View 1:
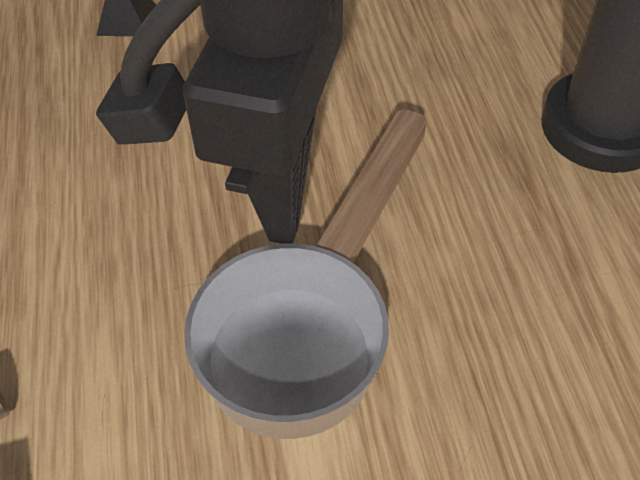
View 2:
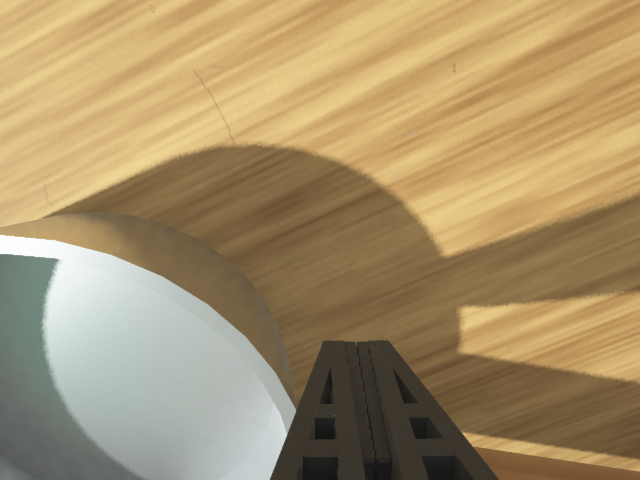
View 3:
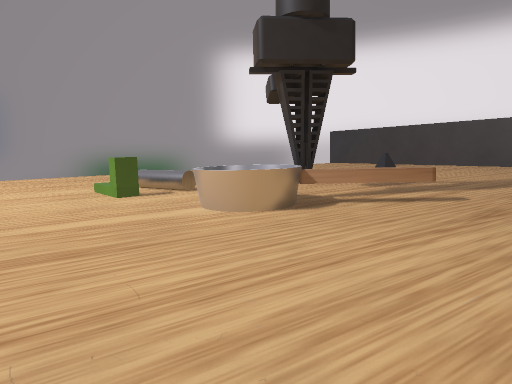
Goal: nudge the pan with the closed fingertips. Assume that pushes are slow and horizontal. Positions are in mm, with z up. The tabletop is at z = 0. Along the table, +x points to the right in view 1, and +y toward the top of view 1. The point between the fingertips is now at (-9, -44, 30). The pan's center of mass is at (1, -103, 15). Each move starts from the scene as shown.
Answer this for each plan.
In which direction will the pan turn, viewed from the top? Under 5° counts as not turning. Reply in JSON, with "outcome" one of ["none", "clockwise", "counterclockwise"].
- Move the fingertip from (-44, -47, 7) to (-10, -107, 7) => {"outcome": "counterclockwise"}
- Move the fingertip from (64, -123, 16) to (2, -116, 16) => {"outcome": "clockwise"}
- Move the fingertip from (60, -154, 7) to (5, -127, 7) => {"outcome": "clockwise"}
